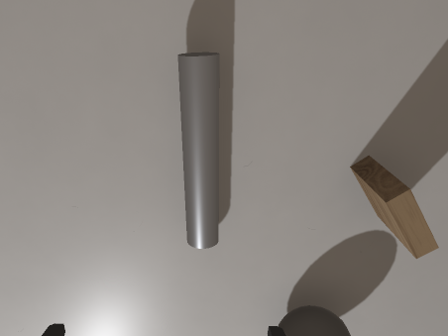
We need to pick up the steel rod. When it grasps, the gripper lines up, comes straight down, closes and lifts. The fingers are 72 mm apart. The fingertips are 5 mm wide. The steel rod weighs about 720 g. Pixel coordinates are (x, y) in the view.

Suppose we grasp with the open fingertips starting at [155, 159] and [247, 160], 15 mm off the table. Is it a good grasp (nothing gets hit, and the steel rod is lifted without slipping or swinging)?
Yes
